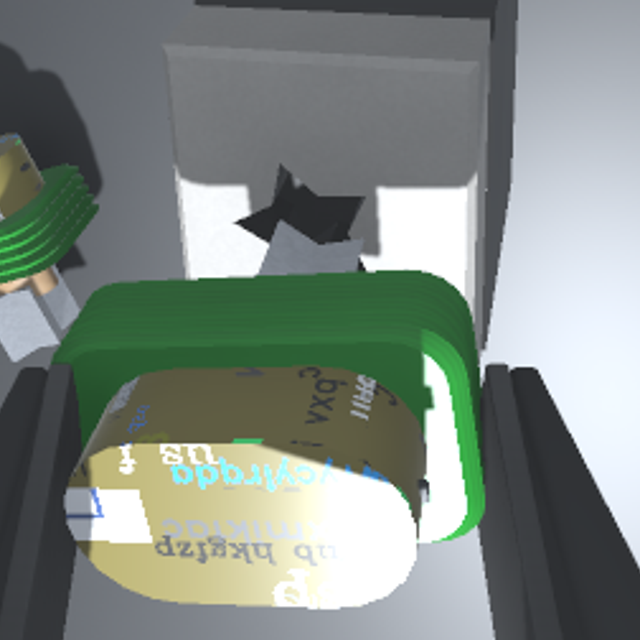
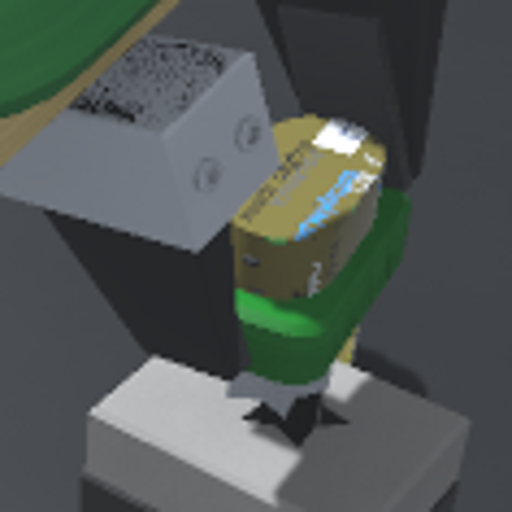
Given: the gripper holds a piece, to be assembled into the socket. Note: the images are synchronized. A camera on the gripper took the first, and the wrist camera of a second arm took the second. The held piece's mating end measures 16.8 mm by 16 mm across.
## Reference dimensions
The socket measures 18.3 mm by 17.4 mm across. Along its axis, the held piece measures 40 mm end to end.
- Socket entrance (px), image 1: (306, 229)
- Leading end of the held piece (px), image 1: (313, 276)
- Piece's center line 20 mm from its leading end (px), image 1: (280, 381)
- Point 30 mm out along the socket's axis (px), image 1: (237, 386)
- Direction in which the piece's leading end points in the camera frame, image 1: [0.20, -0.39, 0.90]
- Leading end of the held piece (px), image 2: (273, 383)
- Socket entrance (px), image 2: (293, 409)
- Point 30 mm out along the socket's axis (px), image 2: (317, 257)
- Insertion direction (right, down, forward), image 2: [-0.01, 0.77, 0.64]
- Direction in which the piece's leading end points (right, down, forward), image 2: [0.01, 0.73, 0.68]
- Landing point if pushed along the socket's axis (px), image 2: (270, 408)
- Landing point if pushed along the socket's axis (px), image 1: (323, 253)

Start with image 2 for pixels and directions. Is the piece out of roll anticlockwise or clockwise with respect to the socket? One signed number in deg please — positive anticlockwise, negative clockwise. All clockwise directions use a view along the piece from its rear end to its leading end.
+8

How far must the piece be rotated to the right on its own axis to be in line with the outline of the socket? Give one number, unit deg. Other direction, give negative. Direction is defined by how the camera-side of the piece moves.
-8

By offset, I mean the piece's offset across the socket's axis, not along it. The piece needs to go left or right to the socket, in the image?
Right

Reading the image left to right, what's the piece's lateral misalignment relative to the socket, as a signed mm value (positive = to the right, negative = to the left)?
-4 mm

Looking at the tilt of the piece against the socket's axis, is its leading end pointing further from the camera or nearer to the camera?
Further

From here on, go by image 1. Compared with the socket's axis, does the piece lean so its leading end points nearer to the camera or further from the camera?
Further

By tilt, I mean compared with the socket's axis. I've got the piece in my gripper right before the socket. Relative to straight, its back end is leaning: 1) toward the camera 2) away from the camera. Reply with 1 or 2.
1

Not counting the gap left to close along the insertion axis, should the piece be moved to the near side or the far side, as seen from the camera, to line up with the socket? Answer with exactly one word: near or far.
near

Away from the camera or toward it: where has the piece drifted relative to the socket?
Away from it
